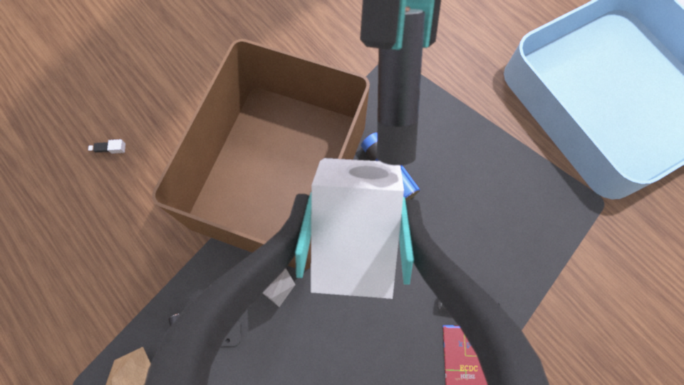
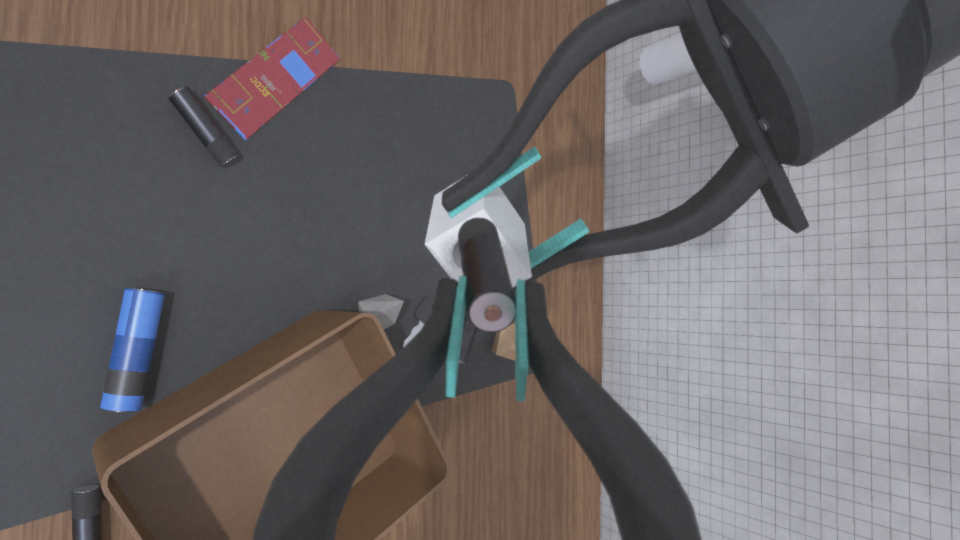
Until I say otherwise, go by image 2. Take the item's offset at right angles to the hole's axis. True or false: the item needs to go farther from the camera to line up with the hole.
True
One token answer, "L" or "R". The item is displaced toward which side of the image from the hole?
R
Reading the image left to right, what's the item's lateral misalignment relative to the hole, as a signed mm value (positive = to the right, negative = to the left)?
+1.5 mm
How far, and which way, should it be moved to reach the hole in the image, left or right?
1.5 mm left
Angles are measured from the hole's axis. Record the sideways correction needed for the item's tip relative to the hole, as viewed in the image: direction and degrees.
Right, 6°
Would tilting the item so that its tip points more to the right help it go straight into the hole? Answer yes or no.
yes
